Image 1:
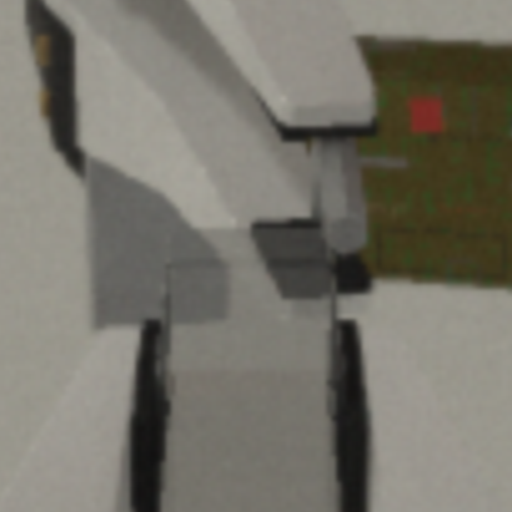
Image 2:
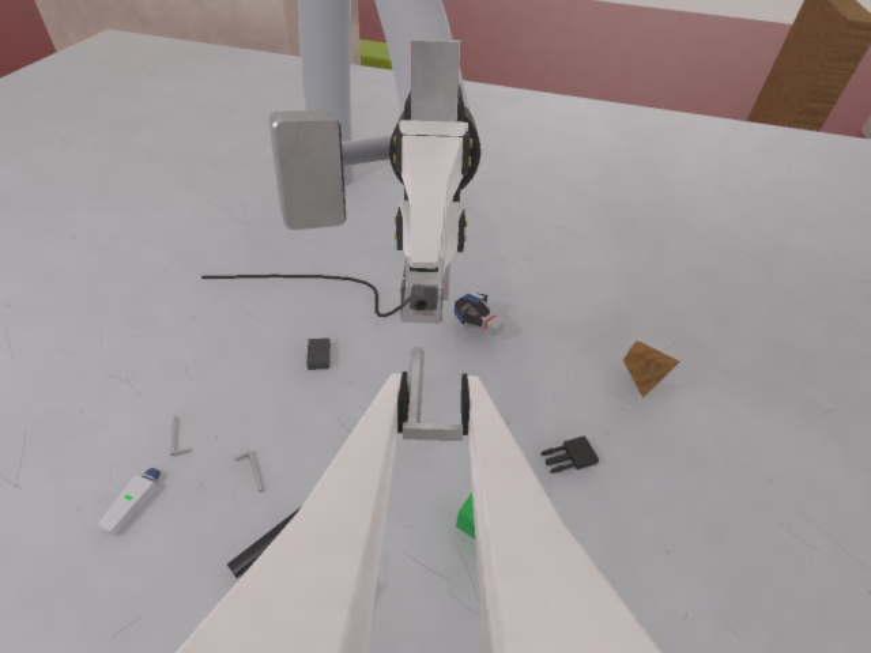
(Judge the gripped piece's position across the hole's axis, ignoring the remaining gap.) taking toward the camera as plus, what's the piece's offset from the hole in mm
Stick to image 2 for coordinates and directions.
-8 mm

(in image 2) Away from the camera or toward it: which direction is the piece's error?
Away from the camera.
